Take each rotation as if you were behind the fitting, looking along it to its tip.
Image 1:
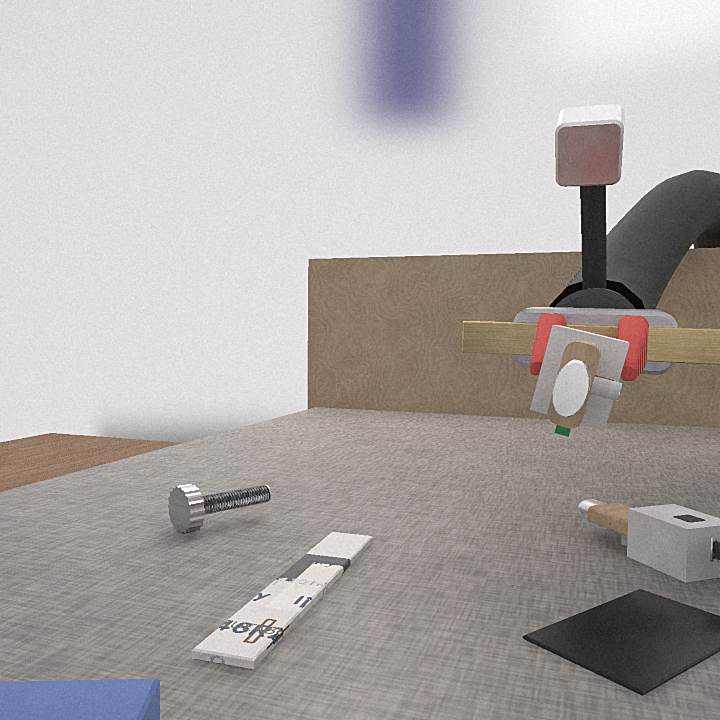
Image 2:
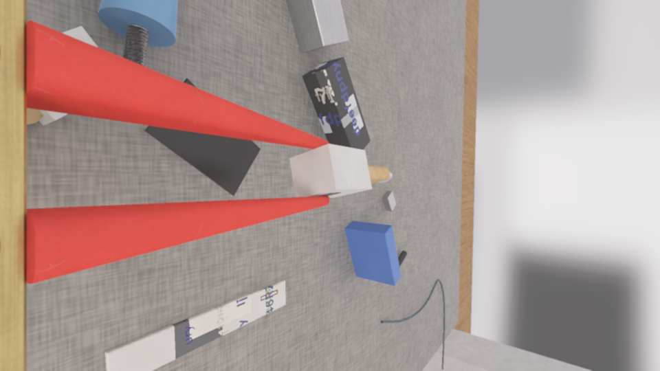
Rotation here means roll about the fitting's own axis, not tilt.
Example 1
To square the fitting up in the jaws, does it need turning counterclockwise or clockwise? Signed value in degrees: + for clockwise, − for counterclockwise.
12

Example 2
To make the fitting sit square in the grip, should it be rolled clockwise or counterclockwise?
Clockwise

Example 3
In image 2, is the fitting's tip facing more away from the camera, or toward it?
Away
